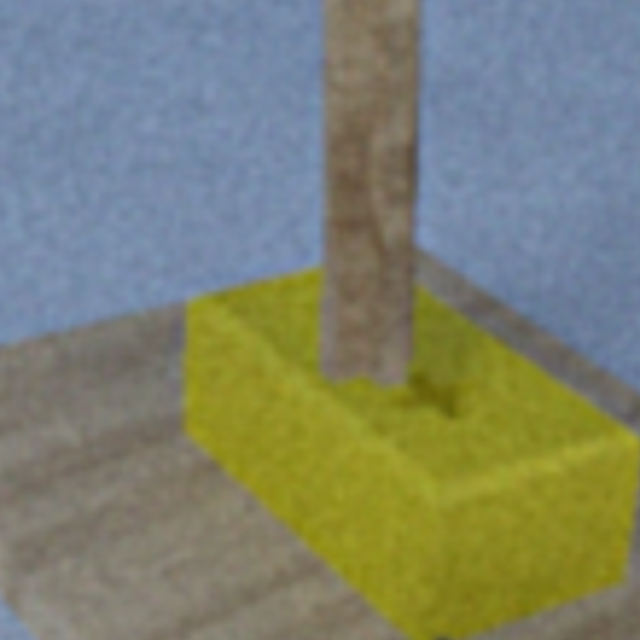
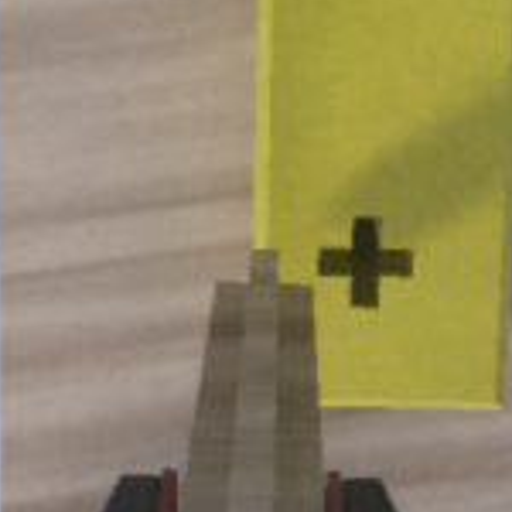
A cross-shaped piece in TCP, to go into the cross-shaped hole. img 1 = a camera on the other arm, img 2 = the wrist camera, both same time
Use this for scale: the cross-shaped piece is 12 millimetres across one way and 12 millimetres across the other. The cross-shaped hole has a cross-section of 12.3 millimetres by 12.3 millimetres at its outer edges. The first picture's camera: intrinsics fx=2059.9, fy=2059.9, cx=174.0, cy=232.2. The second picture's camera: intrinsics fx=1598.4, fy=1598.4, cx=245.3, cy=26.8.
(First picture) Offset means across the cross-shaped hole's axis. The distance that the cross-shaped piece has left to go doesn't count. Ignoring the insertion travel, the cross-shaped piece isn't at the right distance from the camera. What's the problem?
It's too close to the camera.

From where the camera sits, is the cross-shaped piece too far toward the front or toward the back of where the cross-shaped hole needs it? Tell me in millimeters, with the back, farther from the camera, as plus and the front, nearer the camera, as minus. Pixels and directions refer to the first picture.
-9 mm

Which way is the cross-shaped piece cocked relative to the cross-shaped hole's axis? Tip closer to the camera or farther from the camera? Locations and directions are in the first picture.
Closer

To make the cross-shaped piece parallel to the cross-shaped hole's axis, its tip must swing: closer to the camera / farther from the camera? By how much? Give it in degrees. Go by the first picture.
Farther, 3°

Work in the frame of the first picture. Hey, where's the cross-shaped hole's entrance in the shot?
(435, 395)

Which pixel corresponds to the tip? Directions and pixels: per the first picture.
(367, 366)

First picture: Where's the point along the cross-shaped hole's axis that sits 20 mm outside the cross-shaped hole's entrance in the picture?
(448, 262)

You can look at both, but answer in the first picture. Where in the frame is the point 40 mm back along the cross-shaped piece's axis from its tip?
(372, 72)

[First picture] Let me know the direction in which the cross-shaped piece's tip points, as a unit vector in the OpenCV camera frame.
[0.02, 0.92, 0.39]

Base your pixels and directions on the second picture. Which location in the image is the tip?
(264, 296)

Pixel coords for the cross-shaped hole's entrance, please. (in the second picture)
(365, 262)

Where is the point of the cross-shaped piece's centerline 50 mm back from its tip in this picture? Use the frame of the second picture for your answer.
(256, 449)

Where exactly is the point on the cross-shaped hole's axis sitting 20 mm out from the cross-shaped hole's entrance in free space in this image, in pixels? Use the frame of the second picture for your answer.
(376, 319)

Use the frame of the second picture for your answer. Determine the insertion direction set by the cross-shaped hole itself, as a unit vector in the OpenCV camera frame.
[0.01, -0.18, 0.98]

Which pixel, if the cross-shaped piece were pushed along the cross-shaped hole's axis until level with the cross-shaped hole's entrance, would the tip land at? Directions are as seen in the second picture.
(264, 273)

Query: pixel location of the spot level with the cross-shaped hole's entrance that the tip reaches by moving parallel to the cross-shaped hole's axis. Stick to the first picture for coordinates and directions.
(362, 424)
